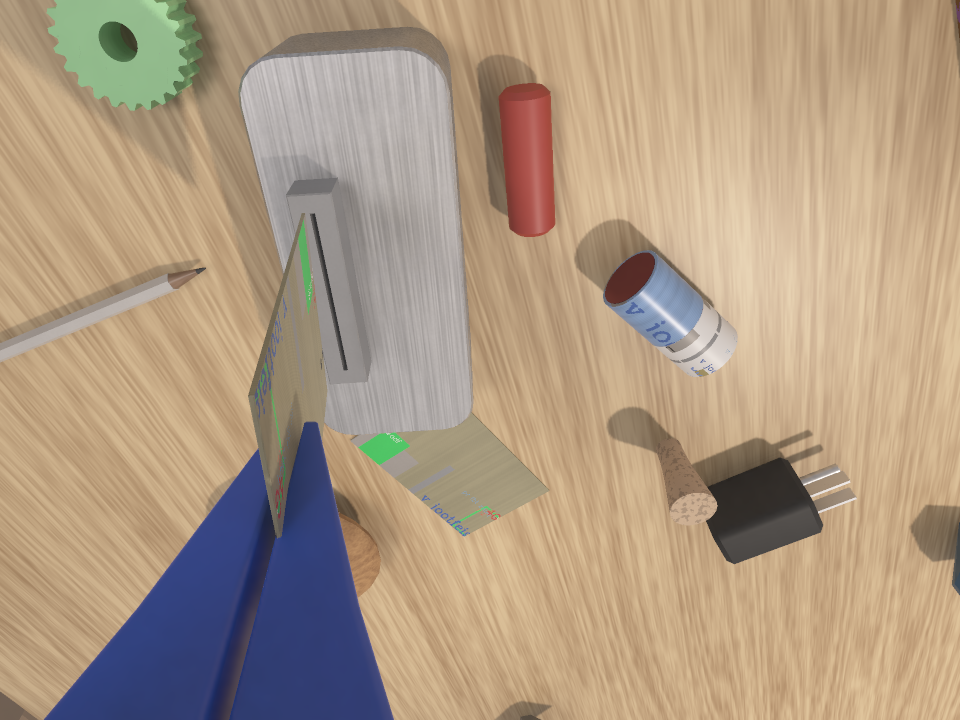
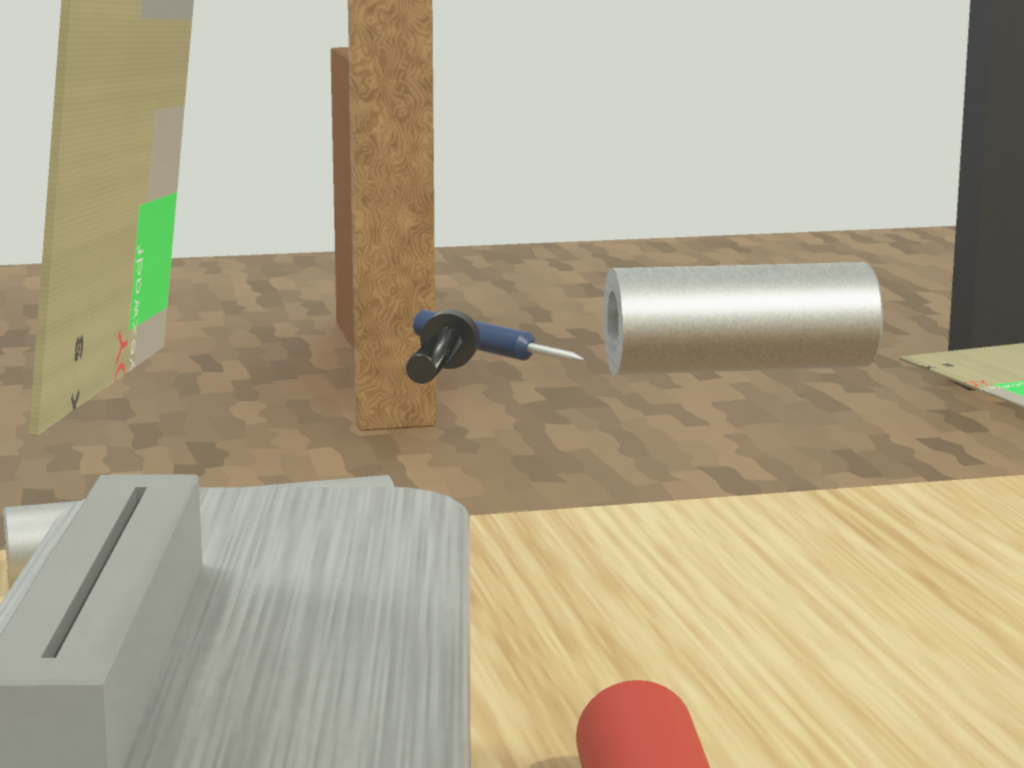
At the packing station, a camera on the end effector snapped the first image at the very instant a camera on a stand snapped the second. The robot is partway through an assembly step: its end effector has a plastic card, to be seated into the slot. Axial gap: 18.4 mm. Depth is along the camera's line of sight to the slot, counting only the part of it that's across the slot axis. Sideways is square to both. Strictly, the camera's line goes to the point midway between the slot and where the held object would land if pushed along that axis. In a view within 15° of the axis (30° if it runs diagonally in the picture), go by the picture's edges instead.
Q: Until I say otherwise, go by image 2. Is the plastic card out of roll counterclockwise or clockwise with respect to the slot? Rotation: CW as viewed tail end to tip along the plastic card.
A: Clockwise
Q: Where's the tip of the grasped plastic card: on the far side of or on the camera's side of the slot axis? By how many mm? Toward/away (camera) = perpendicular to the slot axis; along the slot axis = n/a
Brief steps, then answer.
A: Image 2: tip at [104, 386], slot at [100, 561]
Image 1: tip at [315, 308], slot at [330, 298]
Let g be the gap along the axis, d the offset away from image 2's camera, and s the offset to the right in image 2
s ≈ 1.5 mm
In image 2 it looks 19.6 mm out along the axis: 0.94 g + 0.34 d = 19.6
In image 1 it looks 4.0 mm out along the axis: 0.51 g - 0.68 d - 0.52 s = 4.0
Solving: g = 18.4 mm, d = 6.8 mm
So: Far side, 6.8 mm
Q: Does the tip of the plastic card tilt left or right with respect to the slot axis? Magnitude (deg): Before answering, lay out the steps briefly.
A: Tip at [104, 386]
30 mm back along its center line: [126, 119]
If it were straight, that would be at [89, 119]
The difference has a component of 36.6 px right
At about 9.37 px/mm, that's 36.6 / 9.37 = 3.9 mm
Its tail end leans asin(3.9 / 30) = 7° that way, so its tip points left
So: Left, 7 degrees
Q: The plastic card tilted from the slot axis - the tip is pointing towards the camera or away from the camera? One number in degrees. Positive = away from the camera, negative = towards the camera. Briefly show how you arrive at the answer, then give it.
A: If it were straight, the plastic card would be seen about 76° from end-on
It's seen about 78° from end-on
Its tail end leans 78 - 76 = 2° away from the camera, so its tip points towards the camera
So: -2
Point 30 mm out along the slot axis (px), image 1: [312, 352]
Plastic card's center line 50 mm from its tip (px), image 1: [298, 410]
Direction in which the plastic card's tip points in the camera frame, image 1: [-0.15, -0.50, 0.85]
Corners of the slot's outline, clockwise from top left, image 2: [134, 489], [146, 489], [57, 654], [42, 654]
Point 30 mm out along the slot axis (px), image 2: [85, 298]
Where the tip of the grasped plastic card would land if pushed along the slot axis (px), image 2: [113, 541]
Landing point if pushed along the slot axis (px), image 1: [326, 277]
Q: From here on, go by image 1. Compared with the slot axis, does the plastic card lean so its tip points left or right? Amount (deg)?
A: Left, 4 degrees
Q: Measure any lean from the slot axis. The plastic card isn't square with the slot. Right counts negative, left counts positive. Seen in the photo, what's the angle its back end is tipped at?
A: -4°
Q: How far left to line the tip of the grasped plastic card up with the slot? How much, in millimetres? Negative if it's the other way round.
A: -3.0
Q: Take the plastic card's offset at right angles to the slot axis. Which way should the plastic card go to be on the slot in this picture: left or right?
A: right
